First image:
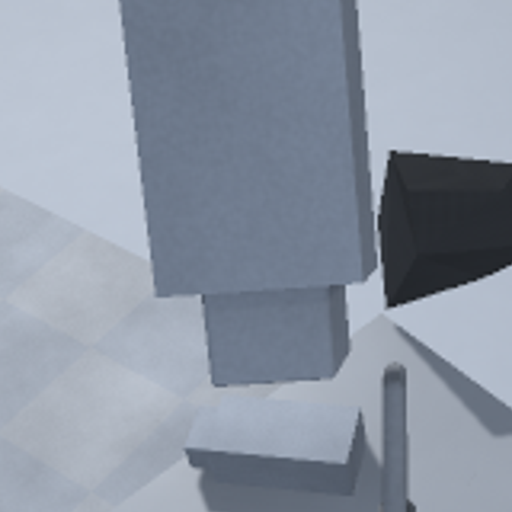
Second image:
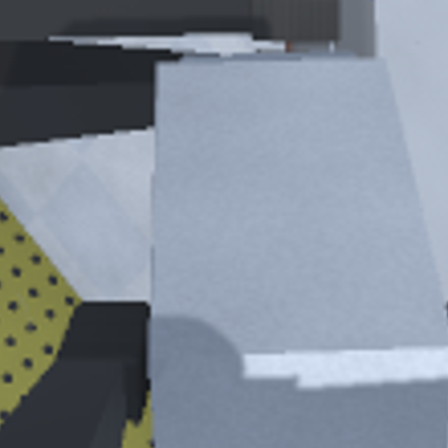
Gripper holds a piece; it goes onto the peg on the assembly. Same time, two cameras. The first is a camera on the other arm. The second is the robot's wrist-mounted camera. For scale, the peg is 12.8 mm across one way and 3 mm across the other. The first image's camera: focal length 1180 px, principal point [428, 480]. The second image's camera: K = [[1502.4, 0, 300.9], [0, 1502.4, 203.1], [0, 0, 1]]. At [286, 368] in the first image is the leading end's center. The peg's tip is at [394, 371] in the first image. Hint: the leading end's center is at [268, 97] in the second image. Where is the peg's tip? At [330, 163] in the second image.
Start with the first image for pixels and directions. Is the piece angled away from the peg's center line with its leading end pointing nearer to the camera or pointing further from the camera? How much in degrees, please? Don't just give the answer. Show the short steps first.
If it were straight, the piece would be seen about 77° from end-on
It's seen about 83° from end-on
Its rear end leans 83 - 77 = 6° further from the camera, so its leading end points nearer to the camera
=> nearer, 6°
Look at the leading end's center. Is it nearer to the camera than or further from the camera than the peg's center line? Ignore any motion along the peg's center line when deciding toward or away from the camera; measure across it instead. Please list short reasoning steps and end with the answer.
The first image: leading end at [286, 368], peg at [394, 371]
The second image: leading end at [268, 97], peg at [330, 163]
Let g be the gap along the axis, d the offset away from the first image's camera, and s the offset to the right in the first image
s ≈ -13.6 mm
In the first image it looks 0.5 mm out along the axis: 0.97 g + 0.23 d + 0.01 s = 0.5
In the second image it looks -8.6 mm across the axis (right is positive): 1.0 d + 0.07 s = -8.6
Solving: g = 2.5 mm, d = -7.6 mm
=> nearer
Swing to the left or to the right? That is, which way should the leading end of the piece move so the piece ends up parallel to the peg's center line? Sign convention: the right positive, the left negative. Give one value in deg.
-4
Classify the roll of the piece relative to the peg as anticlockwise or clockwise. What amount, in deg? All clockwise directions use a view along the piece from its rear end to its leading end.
clockwise, 1°
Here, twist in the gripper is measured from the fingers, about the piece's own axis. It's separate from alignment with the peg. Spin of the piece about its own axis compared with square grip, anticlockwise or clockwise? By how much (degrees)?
clockwise, 1°
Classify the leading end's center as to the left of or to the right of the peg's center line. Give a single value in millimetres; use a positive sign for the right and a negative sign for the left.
-13.6
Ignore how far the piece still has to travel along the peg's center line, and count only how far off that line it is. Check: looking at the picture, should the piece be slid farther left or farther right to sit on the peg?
Farther right
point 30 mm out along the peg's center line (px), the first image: [392, 131]
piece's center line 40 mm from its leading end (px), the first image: [251, 21]
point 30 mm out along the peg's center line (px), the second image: [329, 300]
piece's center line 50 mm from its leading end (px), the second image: [290, 319]
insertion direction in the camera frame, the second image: [0.02, -0.61, 0.79]
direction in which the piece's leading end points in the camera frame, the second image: [-0.07, -0.55, 0.83]
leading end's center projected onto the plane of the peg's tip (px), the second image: [269, 88]
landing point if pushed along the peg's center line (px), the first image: [287, 387]
